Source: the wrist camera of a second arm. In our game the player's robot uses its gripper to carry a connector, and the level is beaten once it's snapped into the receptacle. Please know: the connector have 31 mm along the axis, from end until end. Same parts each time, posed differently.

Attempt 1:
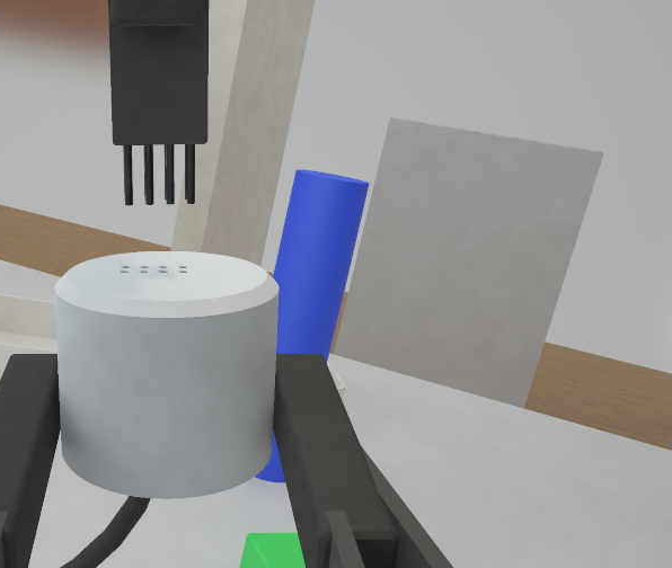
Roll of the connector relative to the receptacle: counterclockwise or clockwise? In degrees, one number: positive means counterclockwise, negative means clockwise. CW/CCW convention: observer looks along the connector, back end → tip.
5
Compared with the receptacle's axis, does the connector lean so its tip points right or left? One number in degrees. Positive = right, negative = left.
1
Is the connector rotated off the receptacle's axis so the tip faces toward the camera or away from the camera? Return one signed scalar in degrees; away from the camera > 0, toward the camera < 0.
3
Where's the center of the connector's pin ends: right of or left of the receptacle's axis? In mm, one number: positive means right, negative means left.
0.6
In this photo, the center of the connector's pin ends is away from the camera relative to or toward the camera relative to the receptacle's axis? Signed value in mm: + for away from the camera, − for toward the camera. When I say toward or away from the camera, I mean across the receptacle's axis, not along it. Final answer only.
-3.3
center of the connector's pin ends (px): x=159, y=201
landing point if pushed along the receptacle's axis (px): x=159, y=275
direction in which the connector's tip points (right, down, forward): [0.01, 0.95, 0.31]

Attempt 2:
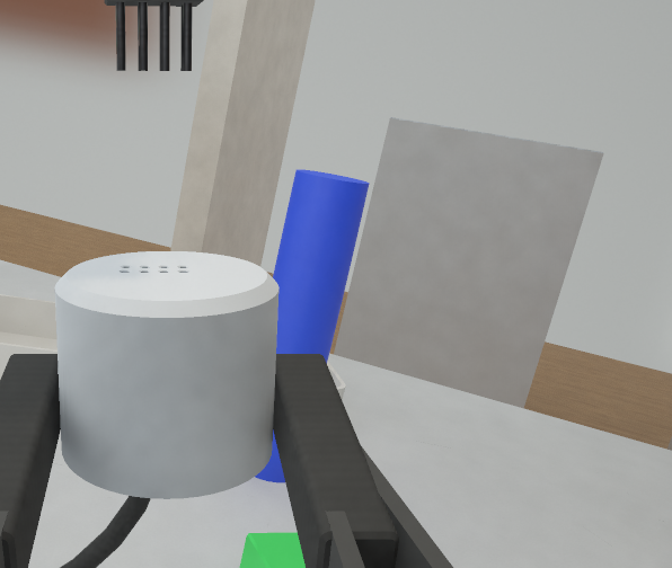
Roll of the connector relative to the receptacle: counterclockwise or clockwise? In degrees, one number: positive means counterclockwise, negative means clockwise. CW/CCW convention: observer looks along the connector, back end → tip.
5
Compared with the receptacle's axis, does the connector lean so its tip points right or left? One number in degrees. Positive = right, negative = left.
0
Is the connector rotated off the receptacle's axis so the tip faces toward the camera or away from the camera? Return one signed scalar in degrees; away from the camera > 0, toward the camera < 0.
0
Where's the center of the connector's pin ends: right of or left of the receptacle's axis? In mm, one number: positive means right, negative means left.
0.0
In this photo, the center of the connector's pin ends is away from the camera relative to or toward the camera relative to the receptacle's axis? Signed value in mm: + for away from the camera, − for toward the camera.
-4.4
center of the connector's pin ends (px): x=153, y=70
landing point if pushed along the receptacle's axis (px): x=154, y=277
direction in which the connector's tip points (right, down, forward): [0.00, 0.96, 0.27]

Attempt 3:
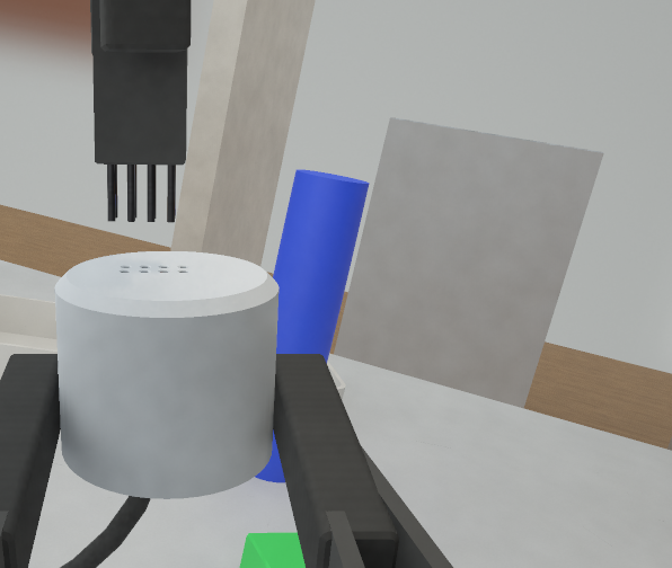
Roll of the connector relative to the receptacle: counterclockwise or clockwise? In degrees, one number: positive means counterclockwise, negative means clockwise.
-3
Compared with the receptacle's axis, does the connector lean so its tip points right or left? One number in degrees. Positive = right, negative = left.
0
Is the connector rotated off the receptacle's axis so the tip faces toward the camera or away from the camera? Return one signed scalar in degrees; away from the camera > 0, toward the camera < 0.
0
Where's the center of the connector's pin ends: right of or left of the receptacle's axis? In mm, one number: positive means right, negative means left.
-1.6
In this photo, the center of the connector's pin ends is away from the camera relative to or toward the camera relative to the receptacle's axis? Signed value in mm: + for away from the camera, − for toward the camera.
0.1
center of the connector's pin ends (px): x=142, y=219
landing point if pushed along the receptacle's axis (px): x=142, y=268
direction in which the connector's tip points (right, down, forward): [-0.01, 0.96, 0.26]

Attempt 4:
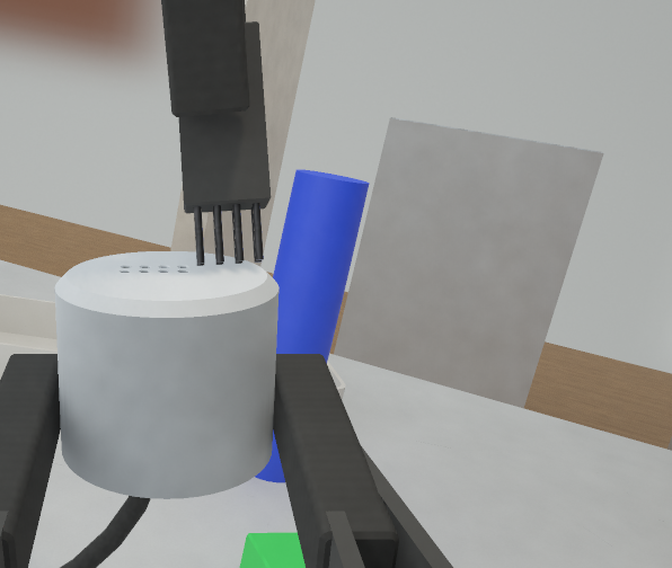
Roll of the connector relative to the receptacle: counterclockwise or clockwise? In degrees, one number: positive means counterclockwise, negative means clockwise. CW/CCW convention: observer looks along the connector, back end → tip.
-1
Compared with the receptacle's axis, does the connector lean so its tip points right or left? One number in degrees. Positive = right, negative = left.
4
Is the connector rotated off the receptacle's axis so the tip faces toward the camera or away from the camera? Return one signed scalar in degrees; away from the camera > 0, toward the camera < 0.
-20
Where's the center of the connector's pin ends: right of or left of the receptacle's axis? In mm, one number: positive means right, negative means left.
9.9
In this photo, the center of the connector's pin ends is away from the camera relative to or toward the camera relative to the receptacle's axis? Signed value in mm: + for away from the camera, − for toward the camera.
-0.3
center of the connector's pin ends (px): x=229, y=262
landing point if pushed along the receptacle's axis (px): x=229, y=270
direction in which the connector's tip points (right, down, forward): [0.06, 0.99, -0.09]

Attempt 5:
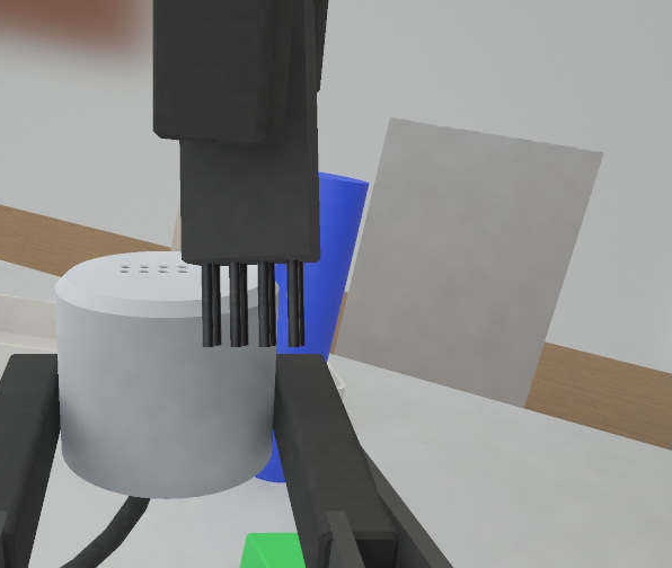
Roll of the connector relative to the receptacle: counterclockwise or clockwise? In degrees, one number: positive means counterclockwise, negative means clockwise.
-20
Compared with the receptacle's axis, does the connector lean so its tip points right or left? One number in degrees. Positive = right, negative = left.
2
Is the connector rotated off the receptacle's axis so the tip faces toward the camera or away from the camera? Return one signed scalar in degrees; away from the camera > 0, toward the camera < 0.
-17
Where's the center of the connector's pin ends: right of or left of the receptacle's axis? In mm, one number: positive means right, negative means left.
10.6
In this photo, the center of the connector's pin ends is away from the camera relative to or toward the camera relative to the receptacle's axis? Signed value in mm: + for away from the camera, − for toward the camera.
-32.4
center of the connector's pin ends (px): x=253, y=346
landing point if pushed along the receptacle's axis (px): x=253, y=357
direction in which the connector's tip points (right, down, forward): [0.01, 1.00, -0.04]

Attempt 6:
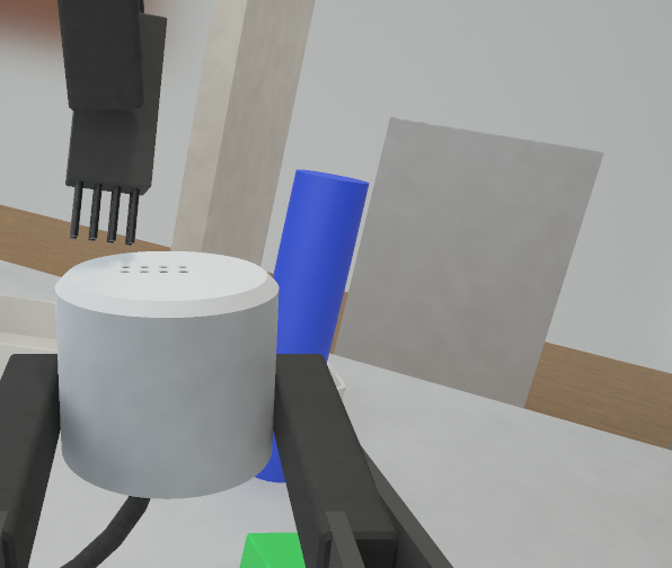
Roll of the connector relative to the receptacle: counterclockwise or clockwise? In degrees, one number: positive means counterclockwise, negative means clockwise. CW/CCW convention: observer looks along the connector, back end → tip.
10
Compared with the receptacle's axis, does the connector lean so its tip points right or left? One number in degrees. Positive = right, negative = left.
-6
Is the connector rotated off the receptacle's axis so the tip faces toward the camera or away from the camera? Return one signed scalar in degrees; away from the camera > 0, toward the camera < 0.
-19
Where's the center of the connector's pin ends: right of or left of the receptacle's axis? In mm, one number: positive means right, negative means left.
-7.0
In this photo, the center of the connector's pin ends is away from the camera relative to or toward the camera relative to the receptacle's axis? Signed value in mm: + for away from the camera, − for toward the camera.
3.6
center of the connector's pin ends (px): x=101, y=240
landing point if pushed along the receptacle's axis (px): x=102, y=263
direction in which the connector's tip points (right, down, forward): [-0.09, 0.99, -0.08]
